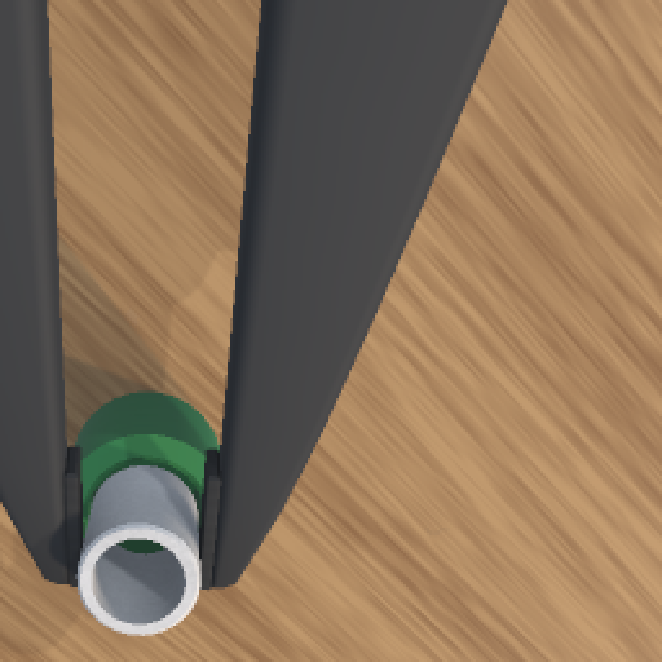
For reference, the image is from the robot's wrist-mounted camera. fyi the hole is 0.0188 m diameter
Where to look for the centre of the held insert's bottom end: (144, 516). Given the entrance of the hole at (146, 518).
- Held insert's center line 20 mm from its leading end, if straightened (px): (143, 567)
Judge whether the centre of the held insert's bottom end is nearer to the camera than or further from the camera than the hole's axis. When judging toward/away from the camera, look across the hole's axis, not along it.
Nearer
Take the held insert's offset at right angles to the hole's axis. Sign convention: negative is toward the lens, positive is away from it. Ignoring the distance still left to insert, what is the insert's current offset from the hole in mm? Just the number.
-1.4
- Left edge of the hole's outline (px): (87, 518)
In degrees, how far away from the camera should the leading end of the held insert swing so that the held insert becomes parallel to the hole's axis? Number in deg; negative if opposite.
1
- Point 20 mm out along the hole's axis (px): (145, 568)
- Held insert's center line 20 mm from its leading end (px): (139, 568)
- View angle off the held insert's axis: 21°
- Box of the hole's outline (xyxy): [87, 462, 204, 572]
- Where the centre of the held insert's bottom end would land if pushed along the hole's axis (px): (144, 510)
